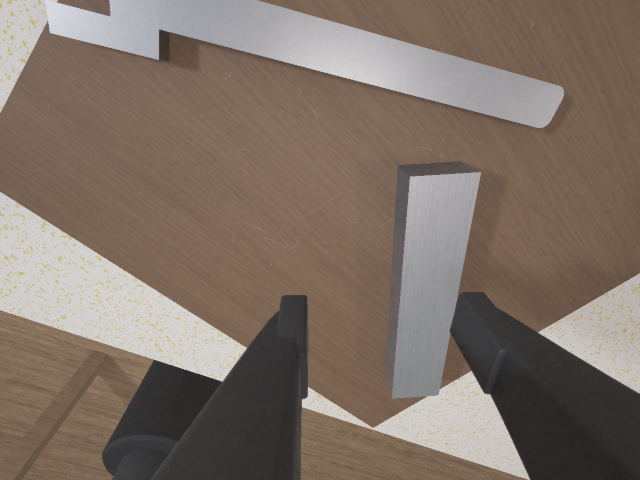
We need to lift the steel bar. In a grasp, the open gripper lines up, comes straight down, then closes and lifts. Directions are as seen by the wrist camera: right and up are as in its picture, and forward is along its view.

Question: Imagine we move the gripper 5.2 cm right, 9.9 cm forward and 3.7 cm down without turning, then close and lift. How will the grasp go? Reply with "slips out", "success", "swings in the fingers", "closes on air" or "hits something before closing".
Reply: closes on air

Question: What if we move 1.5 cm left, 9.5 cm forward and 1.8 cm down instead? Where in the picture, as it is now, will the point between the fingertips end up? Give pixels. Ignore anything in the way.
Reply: (330, 305)

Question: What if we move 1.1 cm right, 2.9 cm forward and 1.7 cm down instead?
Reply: (392, 335)
